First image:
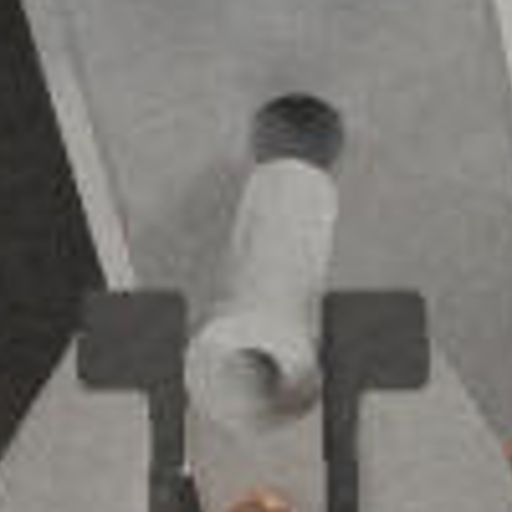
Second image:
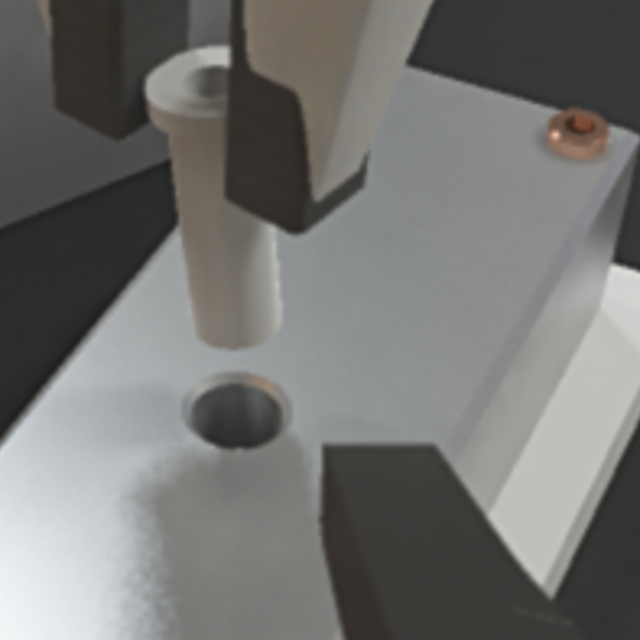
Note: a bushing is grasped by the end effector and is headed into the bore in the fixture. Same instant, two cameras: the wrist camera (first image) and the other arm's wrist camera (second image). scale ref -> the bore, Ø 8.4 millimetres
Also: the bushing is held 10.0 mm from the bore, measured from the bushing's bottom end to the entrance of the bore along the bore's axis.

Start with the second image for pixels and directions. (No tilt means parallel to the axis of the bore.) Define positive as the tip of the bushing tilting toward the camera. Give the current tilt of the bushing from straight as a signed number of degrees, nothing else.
4

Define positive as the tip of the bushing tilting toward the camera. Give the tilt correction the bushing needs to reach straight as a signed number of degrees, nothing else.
-4

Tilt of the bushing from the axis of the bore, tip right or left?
right

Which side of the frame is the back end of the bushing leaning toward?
Left
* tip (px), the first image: [290, 199]
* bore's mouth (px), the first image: [297, 141]
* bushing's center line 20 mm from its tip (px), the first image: [258, 344]
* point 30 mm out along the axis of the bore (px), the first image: [304, 346]
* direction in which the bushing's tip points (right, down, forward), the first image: [0.13, -0.40, 0.91]
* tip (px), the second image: [236, 321]
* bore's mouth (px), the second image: [236, 410]
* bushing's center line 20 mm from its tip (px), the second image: [216, 121]
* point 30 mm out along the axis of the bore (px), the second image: [249, 137]
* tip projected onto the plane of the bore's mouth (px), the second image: [233, 404]
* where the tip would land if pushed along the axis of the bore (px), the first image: [288, 137]
